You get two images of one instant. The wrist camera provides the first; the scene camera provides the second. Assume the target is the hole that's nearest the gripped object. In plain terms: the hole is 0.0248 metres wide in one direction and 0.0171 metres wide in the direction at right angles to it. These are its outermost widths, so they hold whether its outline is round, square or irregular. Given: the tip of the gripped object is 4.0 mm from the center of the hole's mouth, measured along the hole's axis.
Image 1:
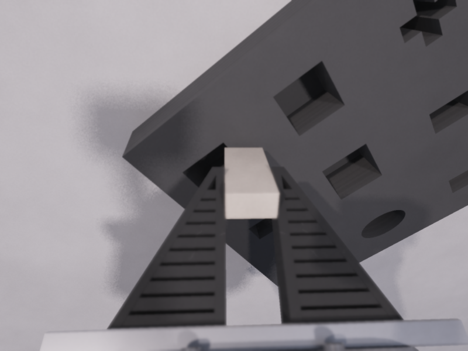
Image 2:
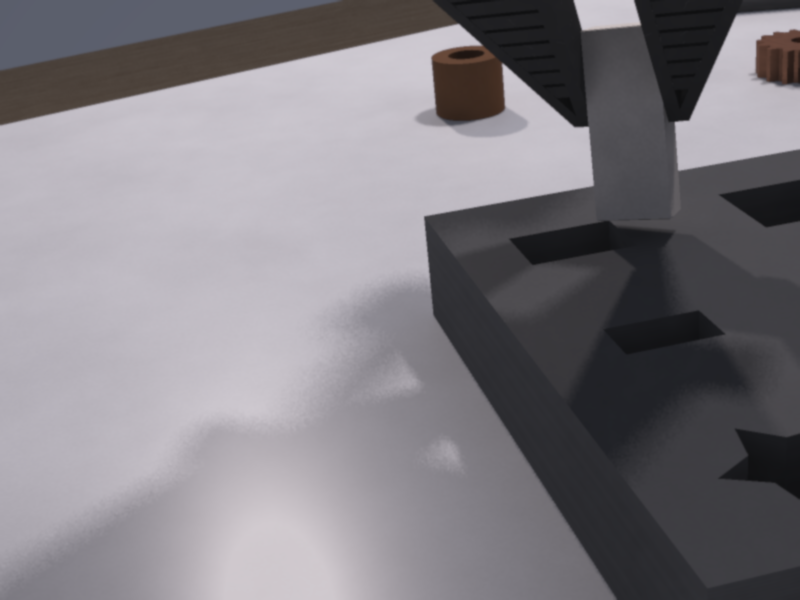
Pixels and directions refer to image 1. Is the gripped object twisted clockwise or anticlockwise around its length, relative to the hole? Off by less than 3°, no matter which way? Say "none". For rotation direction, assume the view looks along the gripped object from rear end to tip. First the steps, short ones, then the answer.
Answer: Across its tip, its midline runs from (224, 157) to (261, 157)
Matched to the hole, that would run from (228, 167) to (258, 146)
So it's rolled about 38° clockwise
So: Clockwise
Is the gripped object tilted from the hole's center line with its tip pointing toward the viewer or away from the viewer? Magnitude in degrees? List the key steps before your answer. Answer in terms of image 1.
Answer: Tip at (243, 157)
30 mm back along its center line: (248, 187)
If it were straight, that would be at (255, 197)
The difference has a component of 10.1 px toward the viewer
At about 2.14 px/mm, that's 10.1 / 2.14 = 4.7 mm
Its rear end leans asin(4.7 / 30) = 9° that way, so its tip points away from the viewer
So: Away, 9°
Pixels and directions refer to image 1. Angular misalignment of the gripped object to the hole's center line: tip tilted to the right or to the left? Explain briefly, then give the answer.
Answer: Tip at (243, 157)
30 mm back along its center line: (248, 187)
If it were straight, that would be at (255, 197)
The difference has a component of 5.3 px to the left
At about 2.73 px/mm, that's 5.3 / 2.73 = 1.9 mm
Its rear end leans asin(1.9 / 30) = 4° that way, so its tip points to the right
So: Right
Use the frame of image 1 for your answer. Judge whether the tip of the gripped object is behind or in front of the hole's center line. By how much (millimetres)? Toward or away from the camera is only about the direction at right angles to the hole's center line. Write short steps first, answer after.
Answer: Image 1: tip at (243, 157), hole at (213, 169)
Image 2: tip at (638, 215), hole at (572, 242)
Let g be the gap along the axis, d the offset away from image 1's camera, and s the offset to the right in image 1
s ≈ 14.7 mm
In image 1 it looks -4.0 mm out along the axis: 0.54 g + 0.84 d - 0.08 s = -4.0
In image 2 it looks 5.2 mm out along the axis: 0.92 g - 0.38 d - 0.05 s = 5.2
Solving: g = 4.0 mm, d = -5.9 mm
So: In front, 5.9 mm
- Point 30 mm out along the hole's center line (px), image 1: (219, 210)
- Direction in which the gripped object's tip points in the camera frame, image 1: [-0.04, -0.42, 0.91]
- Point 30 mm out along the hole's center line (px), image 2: (566, 114)
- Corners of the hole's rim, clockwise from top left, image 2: (508, 238), (609, 220), (638, 245), (532, 265)
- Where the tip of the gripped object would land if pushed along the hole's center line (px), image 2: (639, 232)
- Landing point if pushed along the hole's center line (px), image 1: (241, 152)
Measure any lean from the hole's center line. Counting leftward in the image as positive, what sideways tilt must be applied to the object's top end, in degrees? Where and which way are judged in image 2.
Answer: -3°
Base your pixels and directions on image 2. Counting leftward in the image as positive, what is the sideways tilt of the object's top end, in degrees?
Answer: 3°
